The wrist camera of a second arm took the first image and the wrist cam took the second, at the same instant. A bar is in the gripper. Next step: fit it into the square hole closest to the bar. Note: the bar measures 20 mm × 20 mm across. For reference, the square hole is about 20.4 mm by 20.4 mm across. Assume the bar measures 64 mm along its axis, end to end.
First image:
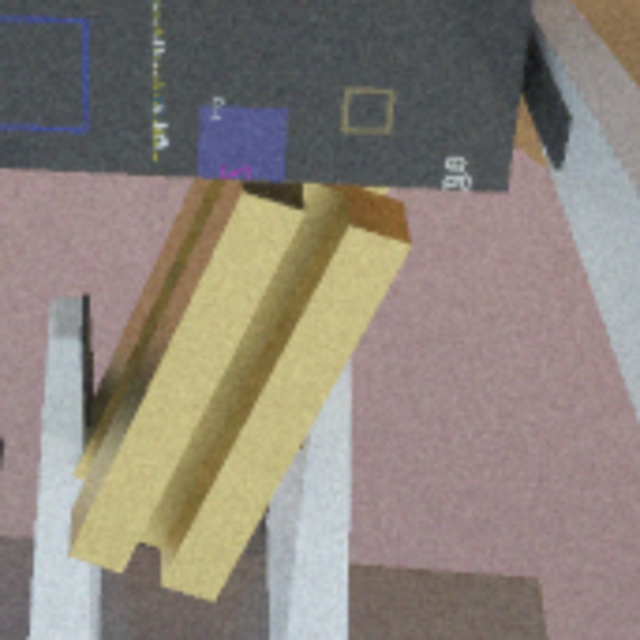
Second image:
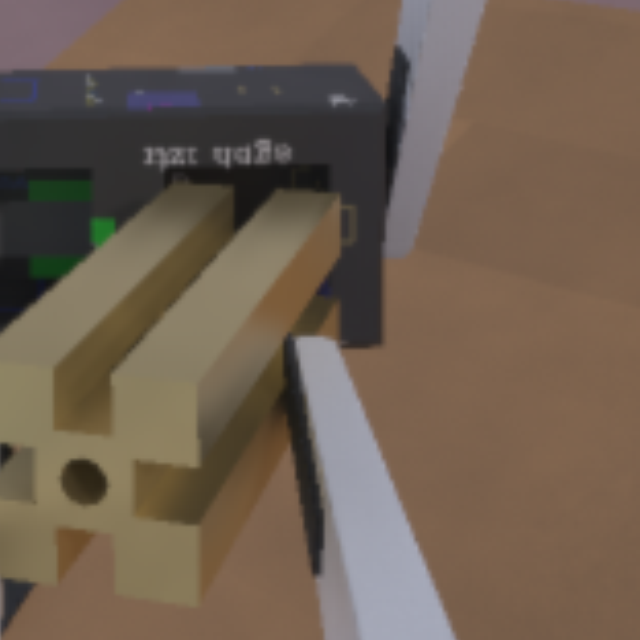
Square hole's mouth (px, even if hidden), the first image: (324, 90)
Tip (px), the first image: (320, 161)
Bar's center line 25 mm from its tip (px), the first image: (245, 311)
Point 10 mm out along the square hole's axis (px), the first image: (320, 160)
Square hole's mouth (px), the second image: (247, 244)
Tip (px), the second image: (255, 269)
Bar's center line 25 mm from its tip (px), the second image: (201, 336)
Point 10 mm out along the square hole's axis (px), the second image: (255, 268)
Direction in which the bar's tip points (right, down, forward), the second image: [0.35, -0.21, 0.91]
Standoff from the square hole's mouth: 10 mm
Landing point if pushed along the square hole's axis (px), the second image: (247, 245)
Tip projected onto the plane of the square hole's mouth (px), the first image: (324, 90)

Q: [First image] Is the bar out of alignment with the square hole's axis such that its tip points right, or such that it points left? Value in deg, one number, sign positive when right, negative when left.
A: 18

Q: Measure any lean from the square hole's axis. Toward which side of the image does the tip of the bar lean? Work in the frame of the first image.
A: Right

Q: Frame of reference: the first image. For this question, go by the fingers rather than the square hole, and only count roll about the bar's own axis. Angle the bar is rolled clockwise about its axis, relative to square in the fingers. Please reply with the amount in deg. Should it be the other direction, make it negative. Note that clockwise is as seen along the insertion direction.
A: 0

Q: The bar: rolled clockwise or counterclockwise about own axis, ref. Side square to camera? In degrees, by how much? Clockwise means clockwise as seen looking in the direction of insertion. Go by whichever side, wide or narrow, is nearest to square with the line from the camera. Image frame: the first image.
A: 20° clockwise

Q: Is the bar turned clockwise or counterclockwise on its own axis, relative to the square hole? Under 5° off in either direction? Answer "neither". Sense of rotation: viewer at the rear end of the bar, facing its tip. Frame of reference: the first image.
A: neither

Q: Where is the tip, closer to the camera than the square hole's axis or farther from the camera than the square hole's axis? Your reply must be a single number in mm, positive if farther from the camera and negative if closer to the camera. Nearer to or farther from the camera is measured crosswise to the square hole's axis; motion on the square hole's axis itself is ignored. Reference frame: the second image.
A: 0
